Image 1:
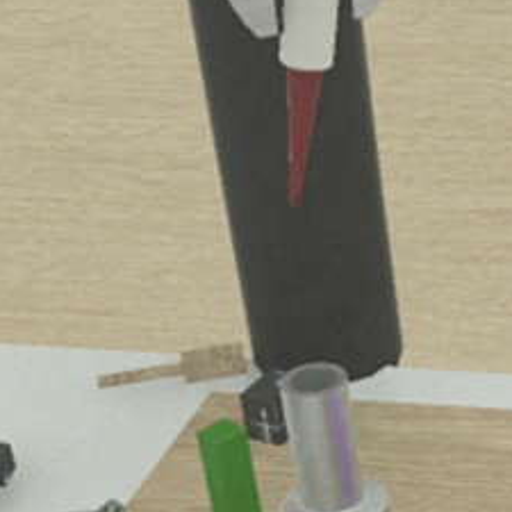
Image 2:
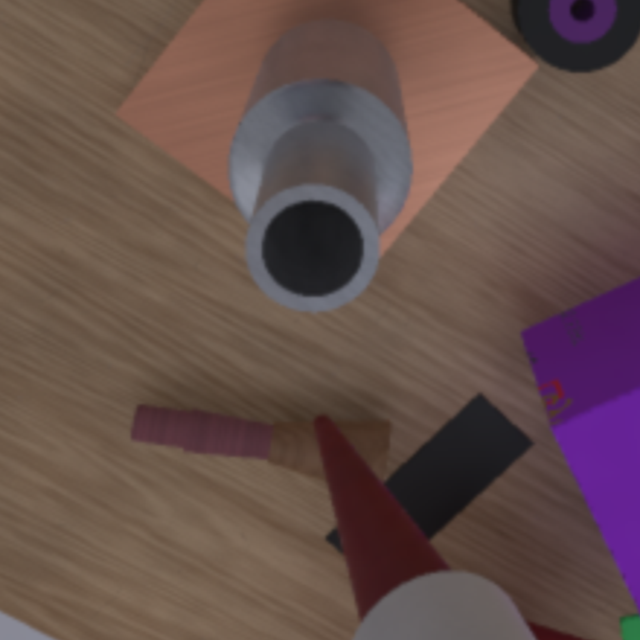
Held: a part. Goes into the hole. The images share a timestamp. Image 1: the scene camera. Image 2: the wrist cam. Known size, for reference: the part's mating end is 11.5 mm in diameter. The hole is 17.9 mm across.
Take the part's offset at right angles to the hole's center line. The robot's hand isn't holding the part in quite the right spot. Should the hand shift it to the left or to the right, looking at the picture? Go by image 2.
It should shift it to the left.

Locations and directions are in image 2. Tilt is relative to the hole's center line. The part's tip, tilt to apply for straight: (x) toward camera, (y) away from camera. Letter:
x

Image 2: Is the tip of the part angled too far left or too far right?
Too far left
